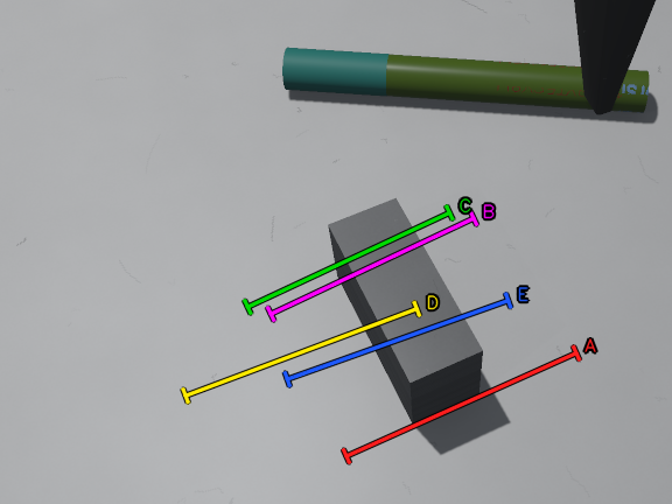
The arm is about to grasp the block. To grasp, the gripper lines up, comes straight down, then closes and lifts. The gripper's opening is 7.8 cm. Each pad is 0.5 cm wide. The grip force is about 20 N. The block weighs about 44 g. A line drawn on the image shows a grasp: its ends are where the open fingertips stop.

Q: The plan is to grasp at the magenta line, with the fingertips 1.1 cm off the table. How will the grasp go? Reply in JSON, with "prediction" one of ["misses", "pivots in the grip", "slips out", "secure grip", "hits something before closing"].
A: {"prediction": "secure grip"}
